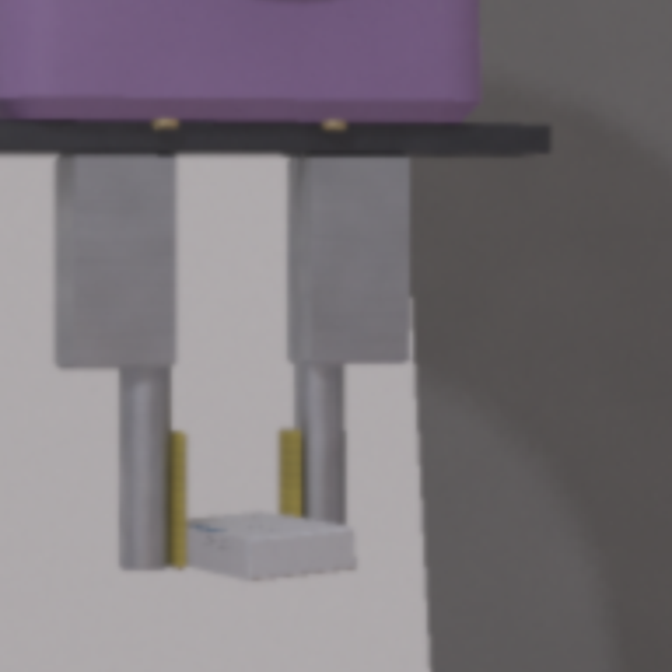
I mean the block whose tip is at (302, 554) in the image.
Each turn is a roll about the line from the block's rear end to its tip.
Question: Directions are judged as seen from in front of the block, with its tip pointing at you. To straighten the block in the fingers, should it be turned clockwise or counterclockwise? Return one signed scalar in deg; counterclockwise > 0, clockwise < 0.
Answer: -4

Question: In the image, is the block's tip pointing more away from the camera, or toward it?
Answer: toward
